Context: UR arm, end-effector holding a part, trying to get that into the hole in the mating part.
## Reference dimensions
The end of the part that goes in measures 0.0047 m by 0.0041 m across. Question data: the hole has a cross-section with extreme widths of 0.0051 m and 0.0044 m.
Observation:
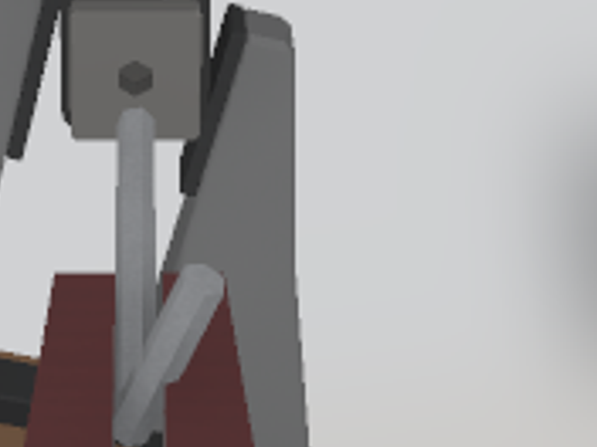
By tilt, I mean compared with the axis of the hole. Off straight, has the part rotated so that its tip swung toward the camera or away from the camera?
Toward the camera
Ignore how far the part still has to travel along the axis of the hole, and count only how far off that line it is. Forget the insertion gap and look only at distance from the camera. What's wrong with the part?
Too far from the camera.
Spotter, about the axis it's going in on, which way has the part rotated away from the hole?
Clockwise
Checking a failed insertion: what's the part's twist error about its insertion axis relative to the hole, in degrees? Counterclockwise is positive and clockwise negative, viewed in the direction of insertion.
-21°
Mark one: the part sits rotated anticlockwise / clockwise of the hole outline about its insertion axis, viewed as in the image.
clockwise
